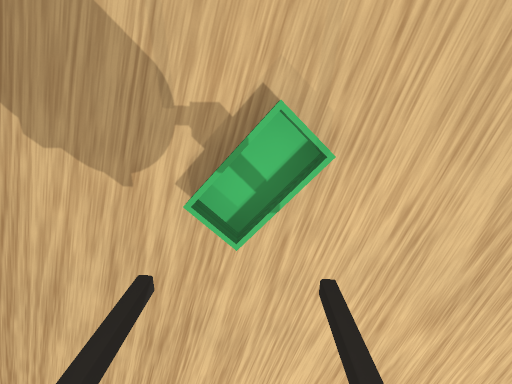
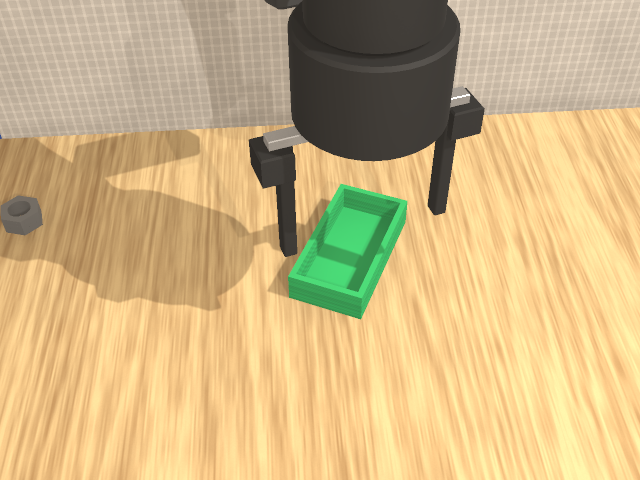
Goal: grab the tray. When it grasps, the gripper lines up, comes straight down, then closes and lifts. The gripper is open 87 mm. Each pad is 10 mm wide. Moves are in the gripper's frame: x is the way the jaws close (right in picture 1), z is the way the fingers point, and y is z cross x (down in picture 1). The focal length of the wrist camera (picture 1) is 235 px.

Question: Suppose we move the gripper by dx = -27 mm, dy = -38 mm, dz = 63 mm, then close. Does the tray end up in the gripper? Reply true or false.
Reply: true

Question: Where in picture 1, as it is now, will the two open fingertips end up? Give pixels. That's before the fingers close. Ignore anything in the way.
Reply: (148, 180) and (266, 182)

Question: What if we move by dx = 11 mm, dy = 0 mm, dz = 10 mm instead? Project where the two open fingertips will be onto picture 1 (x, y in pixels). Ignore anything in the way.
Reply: (181, 271) and (334, 275)

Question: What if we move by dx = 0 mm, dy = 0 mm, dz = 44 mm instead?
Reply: (180, 240) and (303, 243)
